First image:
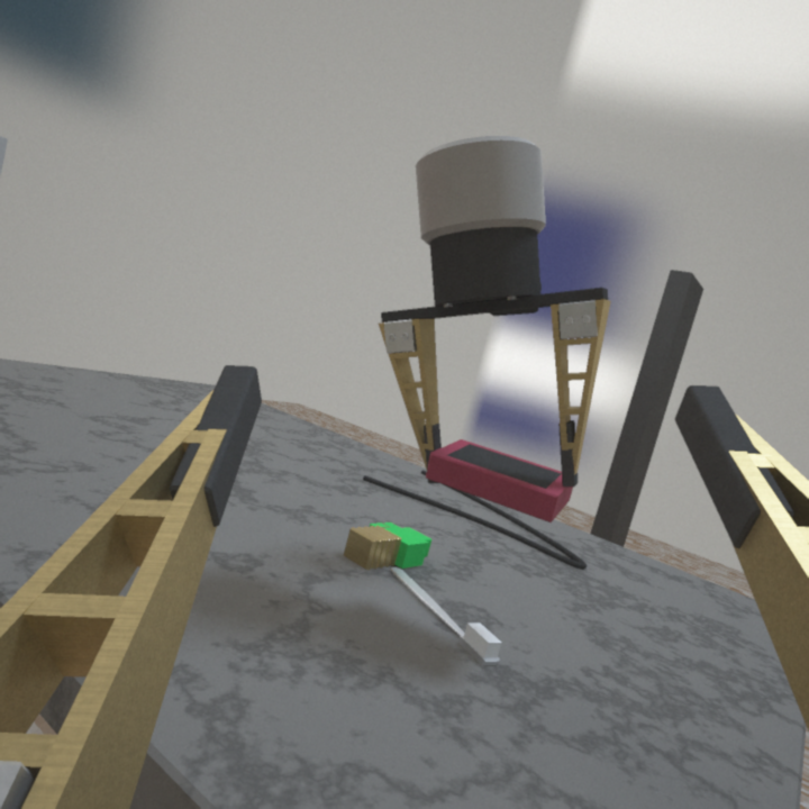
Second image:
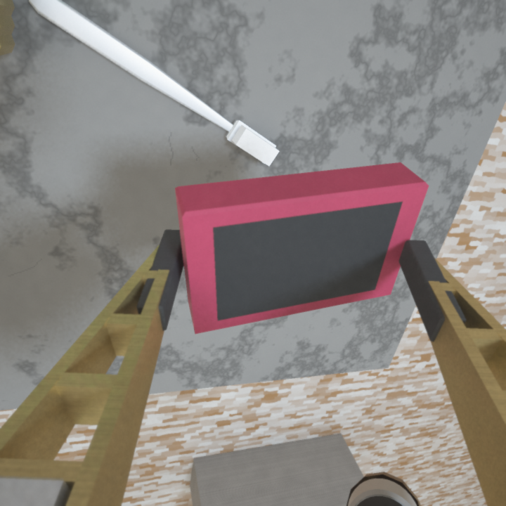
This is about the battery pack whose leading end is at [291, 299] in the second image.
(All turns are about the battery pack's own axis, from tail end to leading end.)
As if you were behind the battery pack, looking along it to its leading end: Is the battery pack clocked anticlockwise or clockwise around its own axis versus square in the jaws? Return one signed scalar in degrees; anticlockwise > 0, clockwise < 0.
17.8
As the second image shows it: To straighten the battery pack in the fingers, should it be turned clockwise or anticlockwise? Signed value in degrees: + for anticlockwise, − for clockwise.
-17.8
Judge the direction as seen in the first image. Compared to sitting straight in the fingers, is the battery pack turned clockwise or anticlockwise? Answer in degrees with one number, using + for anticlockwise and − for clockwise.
-17.8
